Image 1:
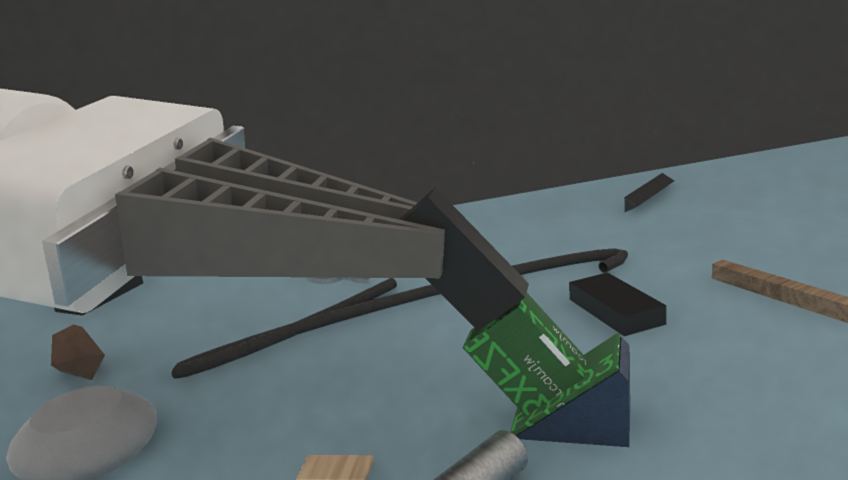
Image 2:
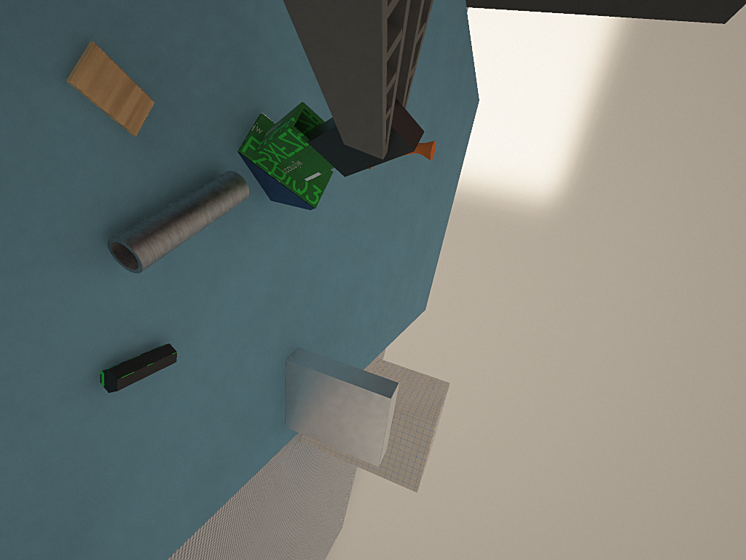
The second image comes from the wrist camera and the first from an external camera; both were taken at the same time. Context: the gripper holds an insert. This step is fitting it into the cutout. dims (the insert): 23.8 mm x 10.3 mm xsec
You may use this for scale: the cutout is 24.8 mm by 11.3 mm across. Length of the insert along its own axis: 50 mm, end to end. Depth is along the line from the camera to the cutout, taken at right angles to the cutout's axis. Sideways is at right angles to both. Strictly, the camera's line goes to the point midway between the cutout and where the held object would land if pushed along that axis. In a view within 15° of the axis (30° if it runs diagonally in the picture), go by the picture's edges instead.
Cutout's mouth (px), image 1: (493, 318)
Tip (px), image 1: (503, 307)
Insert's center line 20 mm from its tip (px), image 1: (466, 269)
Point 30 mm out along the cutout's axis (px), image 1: (440, 261)
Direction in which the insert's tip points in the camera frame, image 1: [0.69, 0.71, 0.14]
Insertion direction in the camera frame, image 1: [0.67, 0.74, 0.08]
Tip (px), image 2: (331, 152)
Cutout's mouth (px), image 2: (319, 135)
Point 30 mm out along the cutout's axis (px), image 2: (357, 111)
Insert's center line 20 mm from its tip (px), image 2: (355, 140)
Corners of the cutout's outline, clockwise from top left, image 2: (303, 107), (343, 143), (334, 161), (293, 126)
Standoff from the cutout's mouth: 2.3 mm
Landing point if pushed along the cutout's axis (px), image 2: (329, 153)
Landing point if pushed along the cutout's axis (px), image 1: (507, 312)

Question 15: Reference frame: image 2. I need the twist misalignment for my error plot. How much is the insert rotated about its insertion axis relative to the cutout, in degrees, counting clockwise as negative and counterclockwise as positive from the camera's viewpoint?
-2.9°

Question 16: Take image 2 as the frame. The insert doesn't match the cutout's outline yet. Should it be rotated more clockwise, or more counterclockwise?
It should be rotated more counterclockwise.

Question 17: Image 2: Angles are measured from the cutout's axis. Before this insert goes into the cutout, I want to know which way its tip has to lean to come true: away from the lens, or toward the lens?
Toward the lens

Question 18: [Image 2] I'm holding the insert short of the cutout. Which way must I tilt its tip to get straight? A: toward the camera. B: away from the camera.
A

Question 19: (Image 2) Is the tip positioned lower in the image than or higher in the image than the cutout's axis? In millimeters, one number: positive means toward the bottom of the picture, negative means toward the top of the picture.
9.3

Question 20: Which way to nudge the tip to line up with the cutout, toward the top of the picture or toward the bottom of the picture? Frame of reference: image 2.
Up
